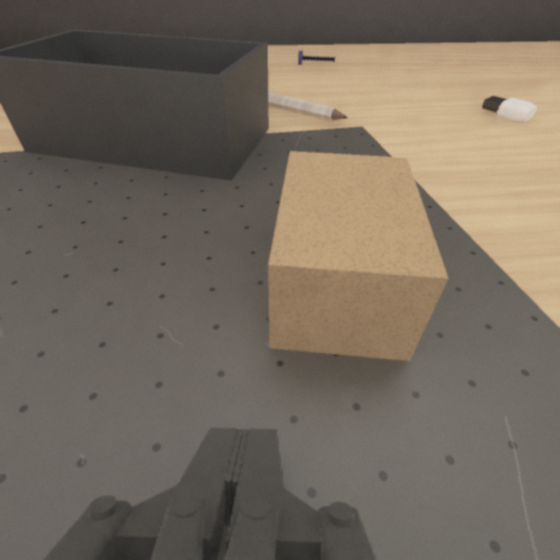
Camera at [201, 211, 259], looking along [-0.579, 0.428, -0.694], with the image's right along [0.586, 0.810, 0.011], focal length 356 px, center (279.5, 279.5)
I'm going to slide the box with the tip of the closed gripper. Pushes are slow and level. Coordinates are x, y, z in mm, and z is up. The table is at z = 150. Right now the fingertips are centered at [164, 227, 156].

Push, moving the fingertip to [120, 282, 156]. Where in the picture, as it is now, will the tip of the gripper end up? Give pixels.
[300, 278]

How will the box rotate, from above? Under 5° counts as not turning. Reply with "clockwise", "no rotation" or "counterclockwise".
clockwise
